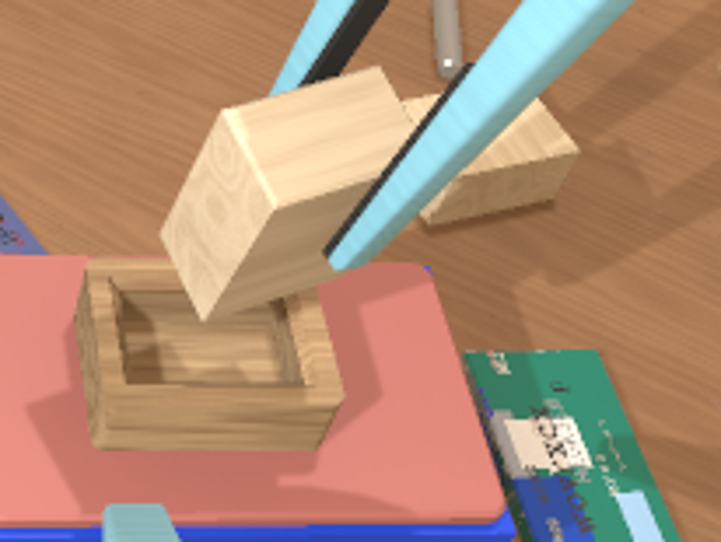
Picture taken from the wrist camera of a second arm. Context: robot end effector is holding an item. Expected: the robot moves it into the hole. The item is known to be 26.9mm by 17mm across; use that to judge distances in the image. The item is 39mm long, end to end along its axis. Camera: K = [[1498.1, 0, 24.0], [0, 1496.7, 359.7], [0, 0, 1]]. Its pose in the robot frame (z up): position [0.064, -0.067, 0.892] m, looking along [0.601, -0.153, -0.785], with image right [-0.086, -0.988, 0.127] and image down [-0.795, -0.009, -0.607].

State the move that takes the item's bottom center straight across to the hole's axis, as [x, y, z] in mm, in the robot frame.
[-0.1, 2.1, 0.0]
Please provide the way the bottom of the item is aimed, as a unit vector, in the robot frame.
[0.24, 0.01, -0.97]
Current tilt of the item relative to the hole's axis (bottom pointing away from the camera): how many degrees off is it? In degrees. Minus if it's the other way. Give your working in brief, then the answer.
If it were straight, the item would be seen about 44° from end-on
It's seen about 33° from end-on
Its tail end leans 44 - 33 = 11° nearer to the camera, so its bottom points further from the camera
So: 11
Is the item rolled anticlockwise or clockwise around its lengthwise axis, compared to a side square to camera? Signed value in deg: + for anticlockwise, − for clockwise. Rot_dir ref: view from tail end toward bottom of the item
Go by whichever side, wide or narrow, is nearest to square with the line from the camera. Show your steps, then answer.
Across its bottom, its midline runs from x=230, y=218 to x=271, y=297
Square to the camera, that would run from x=210, y=232 to x=291, y=282
So it's rolled about 35° clockwise
So: -35
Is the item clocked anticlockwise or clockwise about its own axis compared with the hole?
Anticlockwise
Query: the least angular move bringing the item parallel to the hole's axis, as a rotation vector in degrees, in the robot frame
[-1, 14, 0]
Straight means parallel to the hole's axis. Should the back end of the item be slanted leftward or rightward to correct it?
It should be slanted leftward.
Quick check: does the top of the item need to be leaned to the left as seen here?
Yes.
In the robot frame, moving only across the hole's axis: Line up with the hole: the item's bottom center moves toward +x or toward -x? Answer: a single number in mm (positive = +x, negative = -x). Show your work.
Move to the right ≈ -1.9 mm, along [-0.42, -0.91, 0.00]
Move further from the camera ≈ -1.0 mm, along [0.91, -0.42, 0.00]
x: -1.9 × -0.42 + -1.0 × 0.91 = -0.1 mm
So: -0.1
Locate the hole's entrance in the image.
x=212, y=328
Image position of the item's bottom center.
x=250, y=257
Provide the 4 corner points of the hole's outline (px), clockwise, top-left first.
x=120, y=282, x=285, y=285, x=308, y=377, x=135, y=375
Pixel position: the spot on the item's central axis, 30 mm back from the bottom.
x=309, y=164
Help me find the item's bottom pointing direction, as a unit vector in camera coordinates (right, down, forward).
[-0.16, 0.40, 0.90]
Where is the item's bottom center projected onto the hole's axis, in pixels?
x=238, y=257
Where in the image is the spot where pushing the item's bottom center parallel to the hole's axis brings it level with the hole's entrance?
x=224, y=328
